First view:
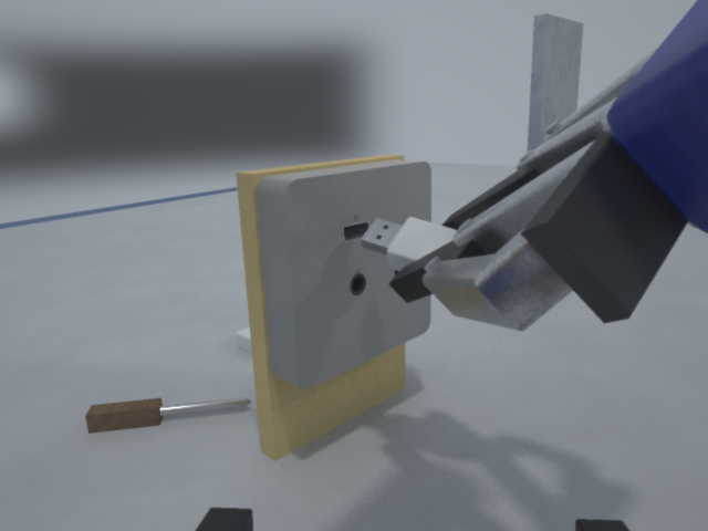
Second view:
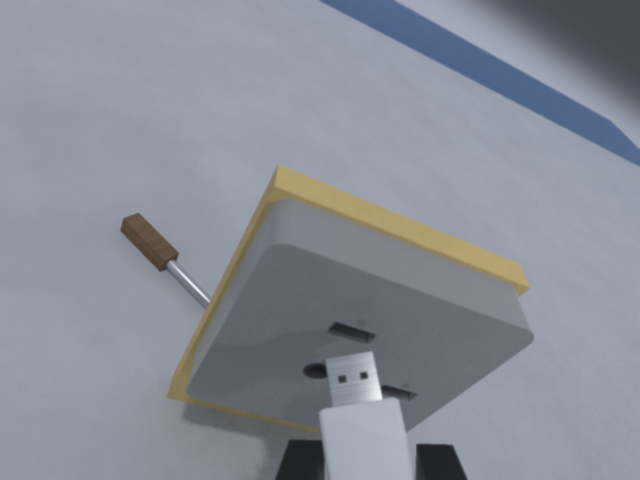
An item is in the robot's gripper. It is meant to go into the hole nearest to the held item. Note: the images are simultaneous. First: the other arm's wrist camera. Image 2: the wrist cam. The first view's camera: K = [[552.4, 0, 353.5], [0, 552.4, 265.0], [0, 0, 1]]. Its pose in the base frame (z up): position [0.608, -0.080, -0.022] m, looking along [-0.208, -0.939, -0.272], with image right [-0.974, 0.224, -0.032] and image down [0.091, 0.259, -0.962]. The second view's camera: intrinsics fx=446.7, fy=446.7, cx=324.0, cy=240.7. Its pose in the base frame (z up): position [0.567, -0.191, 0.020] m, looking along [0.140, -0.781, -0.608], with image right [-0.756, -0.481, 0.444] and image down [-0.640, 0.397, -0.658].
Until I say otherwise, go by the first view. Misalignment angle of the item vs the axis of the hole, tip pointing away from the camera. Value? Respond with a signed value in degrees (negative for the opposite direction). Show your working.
If it were straight, the item would be seen about 47° from end-on
It's seen about 67° from end-on
Its back end leans 67 - 47 = 20° farther from the camera, so its tip points closer to the camera
Answer: -20
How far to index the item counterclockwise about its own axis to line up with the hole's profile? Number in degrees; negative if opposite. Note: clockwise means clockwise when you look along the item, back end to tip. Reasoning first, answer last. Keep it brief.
Across its tip, its midline runs from (361, 243) to (376, 221)
Matched to the hole, that would run from (361, 236) to (376, 228)
So it's rolled about 30° counterclockwise
Answer: -30
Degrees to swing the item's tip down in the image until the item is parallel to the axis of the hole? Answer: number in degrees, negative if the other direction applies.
7
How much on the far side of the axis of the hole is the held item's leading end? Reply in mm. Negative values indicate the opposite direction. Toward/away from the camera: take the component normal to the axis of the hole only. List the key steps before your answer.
The first view: tip at (368, 232), hole at (356, 231)
The second view: tip at (348, 356), hole at (351, 333)
Let g be the gap along the axis, d the offset away from the first view's camera, and s the offset downward in the first view
s ≈ -0.5 mm
In the first view it looks 4.5 mm out along the axis: 0.72 g + 0.69 d = 4.5
In the second view it looks -1.0 mm across the axis (right is positive): 0.68 d - 0.73 s = -1.0
Solving: g = 8.2 mm, d = -2.0 mm
Answer: -2.0
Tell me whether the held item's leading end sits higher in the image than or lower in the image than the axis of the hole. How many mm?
0.5 mm higher
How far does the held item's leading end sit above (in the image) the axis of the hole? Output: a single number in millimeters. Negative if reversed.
0.5
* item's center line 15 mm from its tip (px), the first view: (406, 243)
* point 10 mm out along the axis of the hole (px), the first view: (375, 235)
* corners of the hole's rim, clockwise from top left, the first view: (343, 227), (368, 221), (368, 235), (344, 241)
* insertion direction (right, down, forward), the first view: [-0.70, -0.17, 0.69]
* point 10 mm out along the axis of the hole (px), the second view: (353, 366)
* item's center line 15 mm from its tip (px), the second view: (360, 419)
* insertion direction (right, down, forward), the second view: [0.01, -0.68, 0.74]
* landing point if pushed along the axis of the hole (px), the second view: (347, 329)
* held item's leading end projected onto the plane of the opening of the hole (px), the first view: (352, 229)
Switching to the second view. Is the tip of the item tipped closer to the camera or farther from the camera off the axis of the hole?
closer
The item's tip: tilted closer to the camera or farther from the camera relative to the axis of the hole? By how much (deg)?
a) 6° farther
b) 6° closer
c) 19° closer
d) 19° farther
c
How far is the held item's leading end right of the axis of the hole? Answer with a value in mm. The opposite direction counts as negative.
-1.0
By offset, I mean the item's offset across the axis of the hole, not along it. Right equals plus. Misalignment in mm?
-1.0 mm
